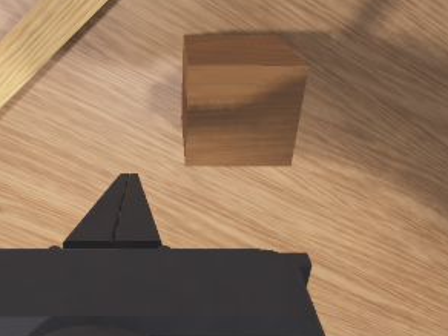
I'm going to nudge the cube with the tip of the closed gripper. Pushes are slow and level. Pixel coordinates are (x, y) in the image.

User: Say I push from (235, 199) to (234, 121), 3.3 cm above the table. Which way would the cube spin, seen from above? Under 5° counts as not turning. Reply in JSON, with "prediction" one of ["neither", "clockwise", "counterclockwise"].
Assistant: {"prediction": "neither"}
